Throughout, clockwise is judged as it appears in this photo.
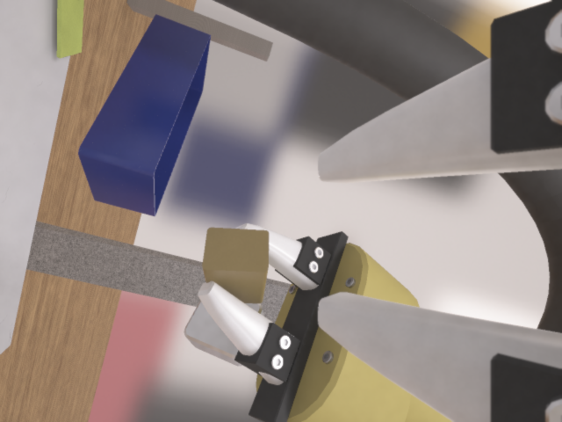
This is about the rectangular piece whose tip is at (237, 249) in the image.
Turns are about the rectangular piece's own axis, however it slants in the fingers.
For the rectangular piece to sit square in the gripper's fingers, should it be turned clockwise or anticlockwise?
clockwise
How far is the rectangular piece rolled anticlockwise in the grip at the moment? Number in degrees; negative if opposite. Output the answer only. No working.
+22
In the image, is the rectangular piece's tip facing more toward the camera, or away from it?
toward
